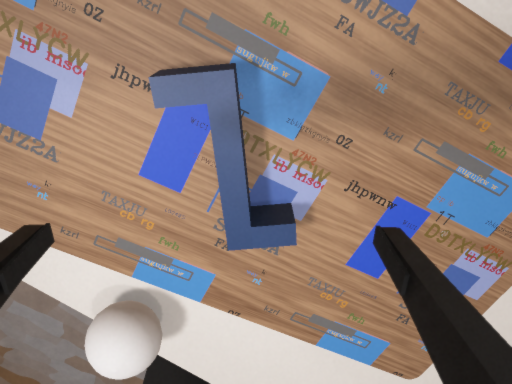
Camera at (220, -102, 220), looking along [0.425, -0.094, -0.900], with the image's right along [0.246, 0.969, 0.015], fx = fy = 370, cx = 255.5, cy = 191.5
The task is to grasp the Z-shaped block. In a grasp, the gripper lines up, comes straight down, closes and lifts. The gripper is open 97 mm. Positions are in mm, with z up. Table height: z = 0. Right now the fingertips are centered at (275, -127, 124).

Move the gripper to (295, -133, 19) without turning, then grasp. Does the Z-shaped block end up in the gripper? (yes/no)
yes
